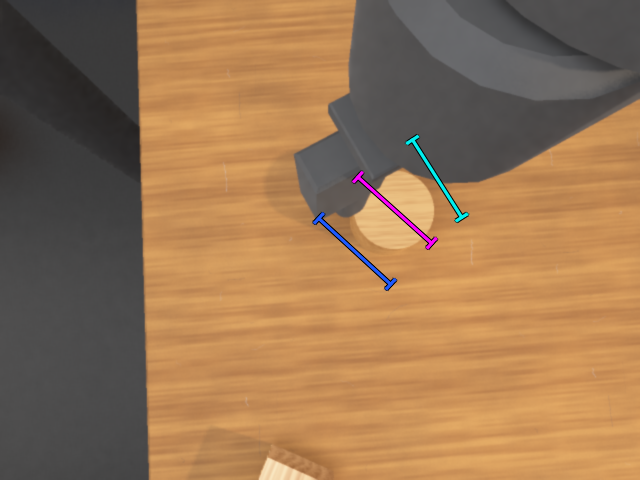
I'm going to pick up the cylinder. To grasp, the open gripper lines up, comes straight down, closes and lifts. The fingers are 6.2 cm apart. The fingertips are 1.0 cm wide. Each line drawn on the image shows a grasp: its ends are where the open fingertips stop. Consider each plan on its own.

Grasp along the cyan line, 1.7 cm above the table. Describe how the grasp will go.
The fingers miss it, and close on air.

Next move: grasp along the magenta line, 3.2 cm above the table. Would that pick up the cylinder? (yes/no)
yes
